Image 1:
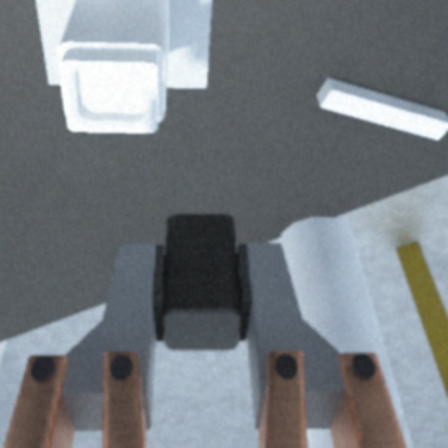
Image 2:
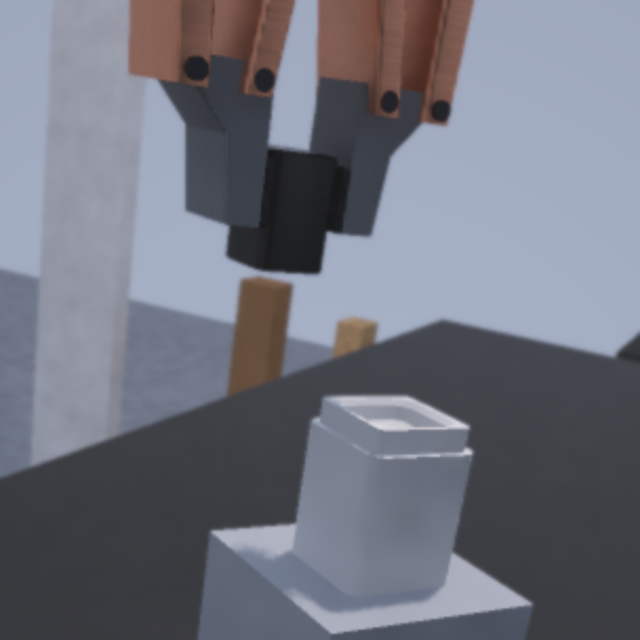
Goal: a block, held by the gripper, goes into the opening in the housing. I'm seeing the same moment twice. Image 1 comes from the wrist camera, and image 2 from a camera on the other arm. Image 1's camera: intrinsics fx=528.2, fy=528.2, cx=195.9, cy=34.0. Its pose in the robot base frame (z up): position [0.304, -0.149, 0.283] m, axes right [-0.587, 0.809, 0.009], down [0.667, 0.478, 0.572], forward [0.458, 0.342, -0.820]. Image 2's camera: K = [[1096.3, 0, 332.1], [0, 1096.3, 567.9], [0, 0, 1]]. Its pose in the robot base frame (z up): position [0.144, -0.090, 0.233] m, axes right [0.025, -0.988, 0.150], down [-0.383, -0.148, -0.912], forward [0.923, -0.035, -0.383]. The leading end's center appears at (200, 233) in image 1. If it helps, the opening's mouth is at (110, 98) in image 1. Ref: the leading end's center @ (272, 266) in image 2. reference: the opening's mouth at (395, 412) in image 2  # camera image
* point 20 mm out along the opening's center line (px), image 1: (101, 151)
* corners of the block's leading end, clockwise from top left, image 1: (168, 214), (232, 213), (230, 251), (170, 252)
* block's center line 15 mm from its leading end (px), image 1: (201, 287)
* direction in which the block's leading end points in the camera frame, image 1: [-0.01, -0.57, 0.82]
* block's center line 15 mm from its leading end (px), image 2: (281, 198)
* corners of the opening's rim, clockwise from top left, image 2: (336, 400), (405, 399), (455, 424), (384, 426)
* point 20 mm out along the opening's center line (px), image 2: (410, 328)
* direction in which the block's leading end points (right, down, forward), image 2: [-0.15, 0.91, 0.39]
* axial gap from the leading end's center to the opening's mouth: 29 mm
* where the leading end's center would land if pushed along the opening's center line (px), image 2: (257, 387)
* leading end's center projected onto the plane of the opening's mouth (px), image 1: (199, 152)

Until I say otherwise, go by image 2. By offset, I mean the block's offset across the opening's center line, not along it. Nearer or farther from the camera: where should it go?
nearer

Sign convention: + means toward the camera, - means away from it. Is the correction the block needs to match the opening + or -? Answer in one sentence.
The correction is +.

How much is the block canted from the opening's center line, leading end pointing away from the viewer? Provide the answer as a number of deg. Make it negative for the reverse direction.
0

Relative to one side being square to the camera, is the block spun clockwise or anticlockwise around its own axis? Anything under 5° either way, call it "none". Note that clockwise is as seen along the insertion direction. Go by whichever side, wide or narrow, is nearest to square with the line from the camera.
anticlockwise

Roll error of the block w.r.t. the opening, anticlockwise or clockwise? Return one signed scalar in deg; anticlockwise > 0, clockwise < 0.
2

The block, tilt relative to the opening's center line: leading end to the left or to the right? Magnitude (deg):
0°
